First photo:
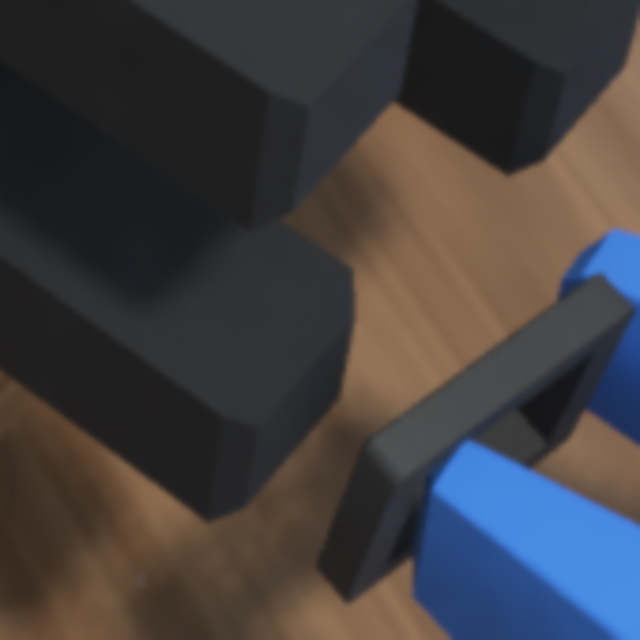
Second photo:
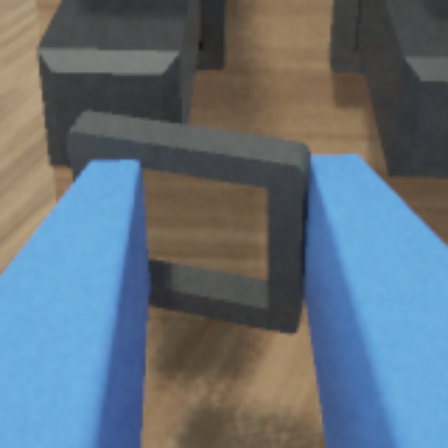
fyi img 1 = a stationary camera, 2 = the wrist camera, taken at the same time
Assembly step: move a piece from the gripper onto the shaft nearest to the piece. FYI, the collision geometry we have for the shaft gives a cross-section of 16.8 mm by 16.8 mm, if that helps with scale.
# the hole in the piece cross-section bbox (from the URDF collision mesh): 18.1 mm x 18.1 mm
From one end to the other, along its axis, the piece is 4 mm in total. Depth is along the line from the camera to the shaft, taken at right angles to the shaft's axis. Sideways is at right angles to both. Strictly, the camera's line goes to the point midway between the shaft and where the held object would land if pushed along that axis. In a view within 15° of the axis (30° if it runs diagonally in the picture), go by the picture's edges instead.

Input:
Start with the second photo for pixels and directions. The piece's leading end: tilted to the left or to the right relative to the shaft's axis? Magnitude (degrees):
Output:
right, 11°

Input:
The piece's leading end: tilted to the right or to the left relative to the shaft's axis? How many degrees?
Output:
right, 11°

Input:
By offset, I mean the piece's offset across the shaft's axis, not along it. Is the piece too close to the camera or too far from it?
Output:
Too far

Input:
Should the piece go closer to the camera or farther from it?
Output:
Closer

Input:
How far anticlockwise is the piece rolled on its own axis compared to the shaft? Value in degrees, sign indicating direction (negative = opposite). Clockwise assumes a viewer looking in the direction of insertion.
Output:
1

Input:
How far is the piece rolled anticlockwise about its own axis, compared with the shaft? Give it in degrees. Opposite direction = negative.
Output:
1

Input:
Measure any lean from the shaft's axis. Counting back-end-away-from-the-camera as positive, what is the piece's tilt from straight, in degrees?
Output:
8 degrees

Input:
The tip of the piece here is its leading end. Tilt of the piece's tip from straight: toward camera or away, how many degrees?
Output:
Toward, 8°

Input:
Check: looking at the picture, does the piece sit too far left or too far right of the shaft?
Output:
Too far right

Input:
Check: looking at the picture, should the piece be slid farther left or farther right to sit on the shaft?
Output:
Farther left

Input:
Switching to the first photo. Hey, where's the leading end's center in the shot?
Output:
(454, 420)

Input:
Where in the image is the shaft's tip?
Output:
(300, 411)

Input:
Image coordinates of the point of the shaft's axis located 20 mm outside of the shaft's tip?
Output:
(516, 564)

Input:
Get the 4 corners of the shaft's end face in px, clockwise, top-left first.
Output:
(356, 314), (340, 397), (245, 508), (258, 427)

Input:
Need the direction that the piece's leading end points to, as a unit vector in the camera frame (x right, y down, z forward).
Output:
[-0.60, -0.67, 0.44]

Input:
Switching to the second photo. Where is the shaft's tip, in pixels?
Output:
(109, 120)

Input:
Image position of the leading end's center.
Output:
(196, 212)

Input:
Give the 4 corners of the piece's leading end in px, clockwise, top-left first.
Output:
(79, 107), (311, 140), (304, 308), (104, 269)

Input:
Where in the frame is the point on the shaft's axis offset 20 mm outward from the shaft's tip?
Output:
(77, 229)

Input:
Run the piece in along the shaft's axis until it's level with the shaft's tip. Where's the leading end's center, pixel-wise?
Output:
(200, 170)

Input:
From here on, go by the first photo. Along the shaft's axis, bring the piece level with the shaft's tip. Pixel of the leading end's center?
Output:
(371, 363)
